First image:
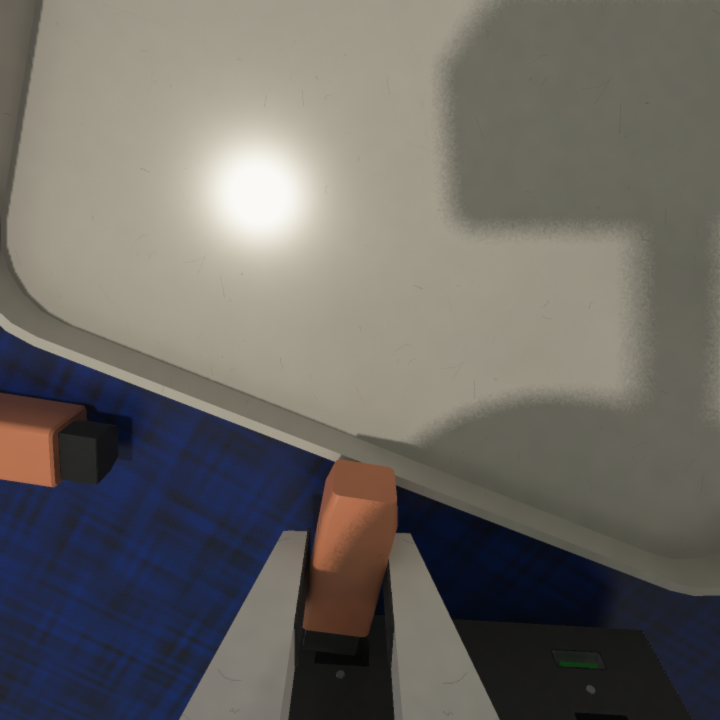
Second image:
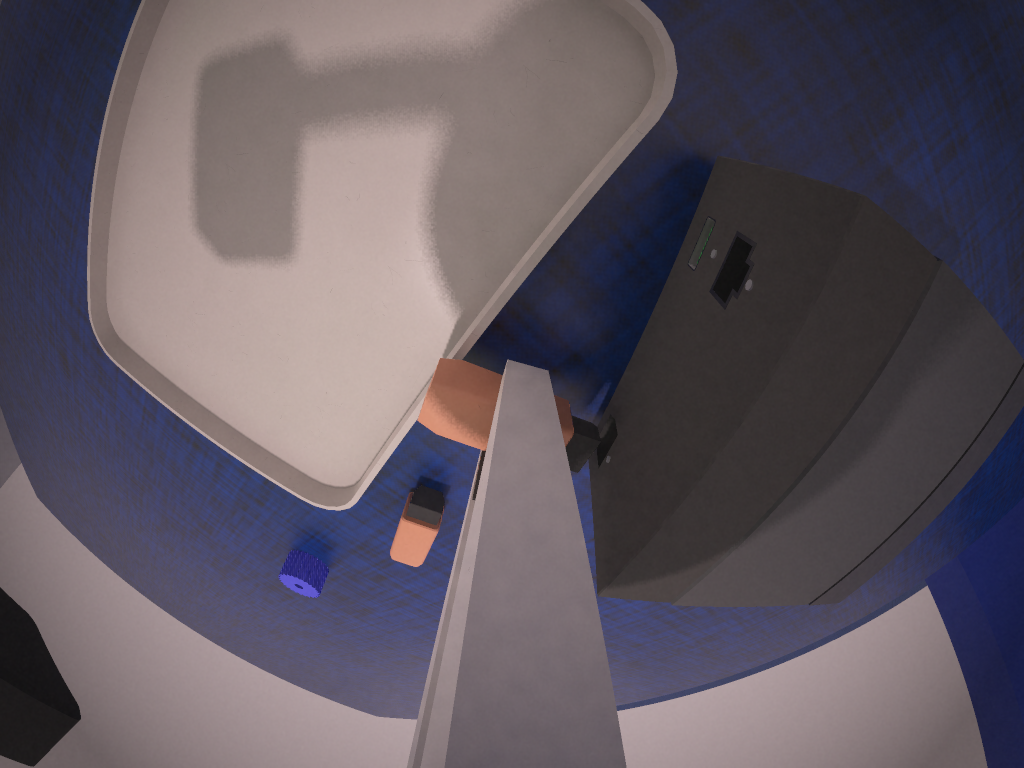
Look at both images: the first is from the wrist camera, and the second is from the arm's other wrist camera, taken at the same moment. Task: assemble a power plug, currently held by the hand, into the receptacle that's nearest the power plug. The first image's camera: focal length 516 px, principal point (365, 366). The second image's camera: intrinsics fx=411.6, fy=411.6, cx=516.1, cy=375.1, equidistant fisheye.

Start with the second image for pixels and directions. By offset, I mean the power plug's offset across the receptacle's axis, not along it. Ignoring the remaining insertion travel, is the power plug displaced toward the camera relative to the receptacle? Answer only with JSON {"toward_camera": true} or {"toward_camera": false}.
{"toward_camera": false}
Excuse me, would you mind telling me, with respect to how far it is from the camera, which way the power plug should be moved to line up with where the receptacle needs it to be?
Nearer the camera
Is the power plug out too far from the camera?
Yes
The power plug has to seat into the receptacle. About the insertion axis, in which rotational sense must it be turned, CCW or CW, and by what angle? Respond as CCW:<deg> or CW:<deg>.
CW:3
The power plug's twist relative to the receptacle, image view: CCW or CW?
CCW
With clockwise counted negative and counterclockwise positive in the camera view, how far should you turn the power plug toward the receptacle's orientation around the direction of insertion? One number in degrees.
-3°
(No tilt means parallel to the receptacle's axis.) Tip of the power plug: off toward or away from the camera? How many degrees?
Away, 8°
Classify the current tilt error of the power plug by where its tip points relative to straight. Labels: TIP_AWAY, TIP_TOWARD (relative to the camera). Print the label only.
TIP_AWAY
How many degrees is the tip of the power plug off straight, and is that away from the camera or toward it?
8°, away from the camera
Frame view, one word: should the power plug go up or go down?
up
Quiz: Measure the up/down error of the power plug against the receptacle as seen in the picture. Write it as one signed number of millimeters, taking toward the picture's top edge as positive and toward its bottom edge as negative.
-3.2 mm
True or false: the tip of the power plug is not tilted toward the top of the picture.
True
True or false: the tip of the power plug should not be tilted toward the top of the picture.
False
